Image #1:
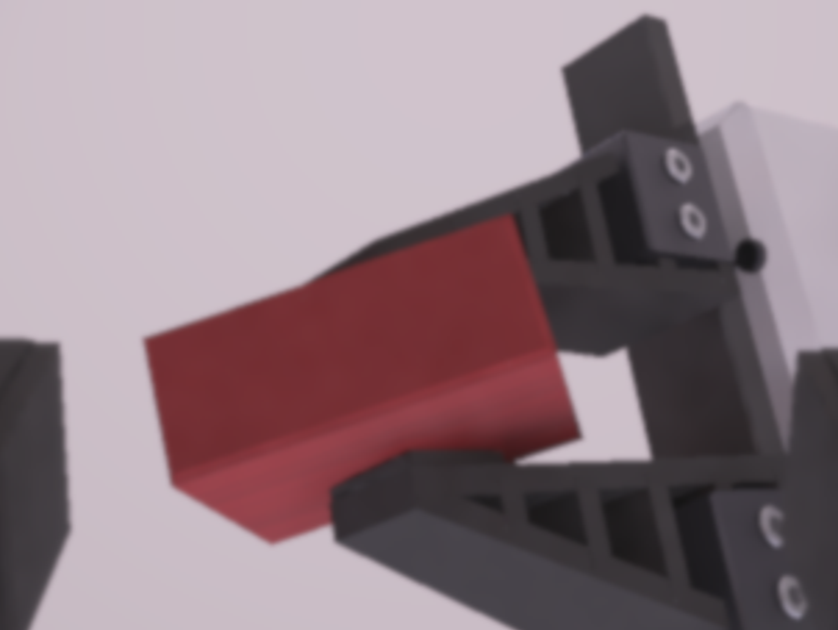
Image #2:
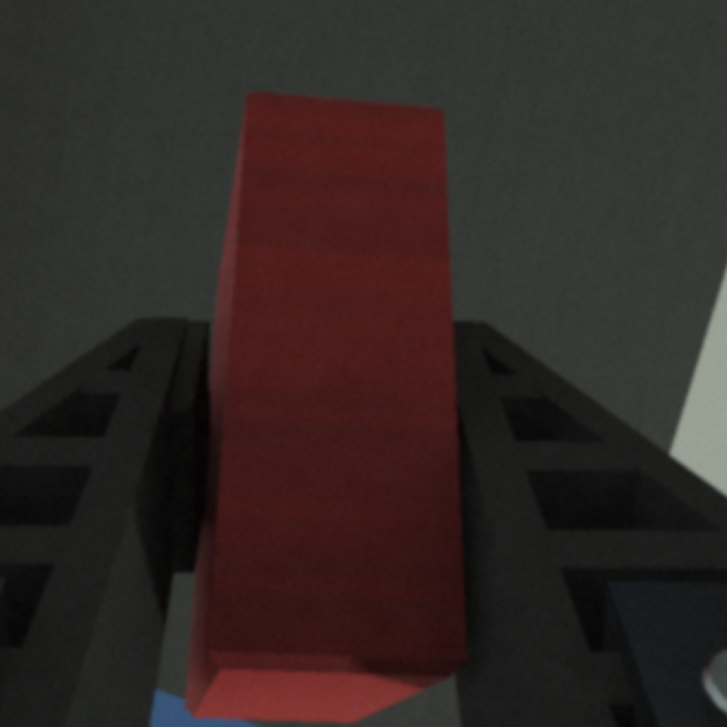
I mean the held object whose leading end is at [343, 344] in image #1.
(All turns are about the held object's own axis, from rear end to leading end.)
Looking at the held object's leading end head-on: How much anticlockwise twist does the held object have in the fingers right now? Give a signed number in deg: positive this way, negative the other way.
+6.9

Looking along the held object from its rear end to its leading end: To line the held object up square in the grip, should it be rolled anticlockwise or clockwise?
anticlockwise
